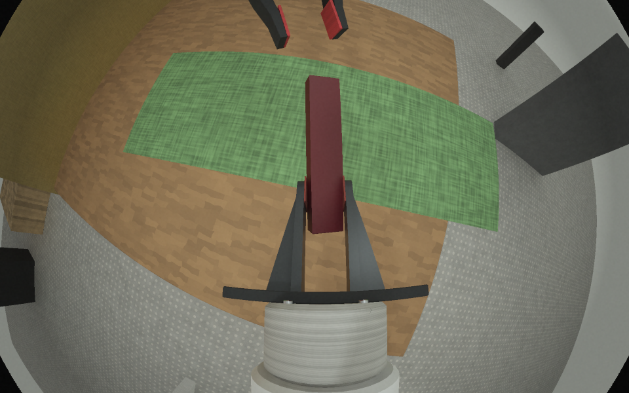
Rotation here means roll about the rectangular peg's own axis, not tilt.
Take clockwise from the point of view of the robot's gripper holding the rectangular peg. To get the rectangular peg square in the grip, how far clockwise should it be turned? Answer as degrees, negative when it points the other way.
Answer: -19

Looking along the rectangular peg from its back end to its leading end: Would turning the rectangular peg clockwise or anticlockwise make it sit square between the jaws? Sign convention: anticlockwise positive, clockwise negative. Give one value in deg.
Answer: 19

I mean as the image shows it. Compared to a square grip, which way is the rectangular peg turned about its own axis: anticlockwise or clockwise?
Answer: clockwise

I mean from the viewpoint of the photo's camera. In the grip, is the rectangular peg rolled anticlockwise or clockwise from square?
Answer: clockwise
